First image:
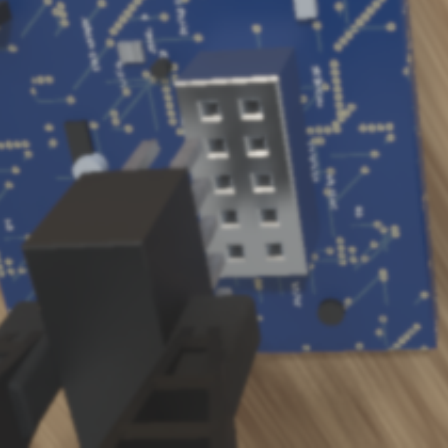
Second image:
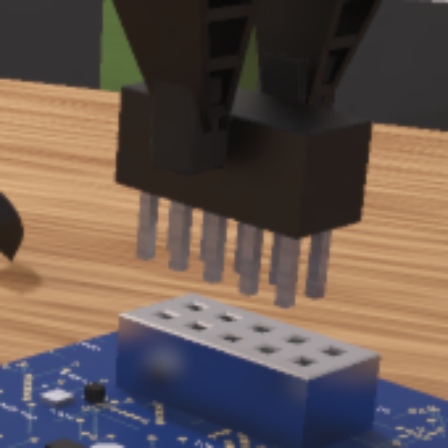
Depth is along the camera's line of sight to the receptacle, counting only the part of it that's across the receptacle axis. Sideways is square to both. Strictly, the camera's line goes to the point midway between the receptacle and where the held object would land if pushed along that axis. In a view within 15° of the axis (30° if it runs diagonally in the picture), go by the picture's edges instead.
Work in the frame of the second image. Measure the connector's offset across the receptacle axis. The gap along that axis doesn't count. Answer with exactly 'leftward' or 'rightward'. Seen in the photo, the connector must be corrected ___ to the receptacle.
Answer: rightward

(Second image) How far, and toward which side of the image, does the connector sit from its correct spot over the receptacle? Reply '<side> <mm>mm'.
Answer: left 4mm

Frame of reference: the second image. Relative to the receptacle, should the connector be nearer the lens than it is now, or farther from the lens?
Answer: Farther
